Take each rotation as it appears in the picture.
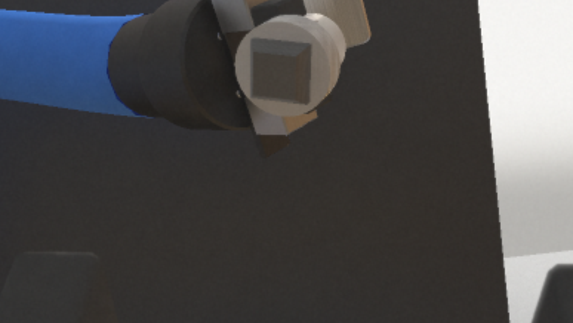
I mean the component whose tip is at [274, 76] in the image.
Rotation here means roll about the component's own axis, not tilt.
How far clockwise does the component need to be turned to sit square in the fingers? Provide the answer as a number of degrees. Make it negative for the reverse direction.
-19
